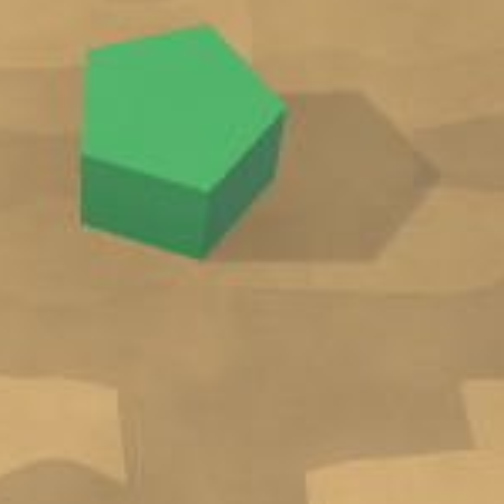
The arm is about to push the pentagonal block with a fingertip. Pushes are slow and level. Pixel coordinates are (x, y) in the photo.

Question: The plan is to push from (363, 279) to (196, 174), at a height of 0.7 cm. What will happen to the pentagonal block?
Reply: It slides along with almost no turn.
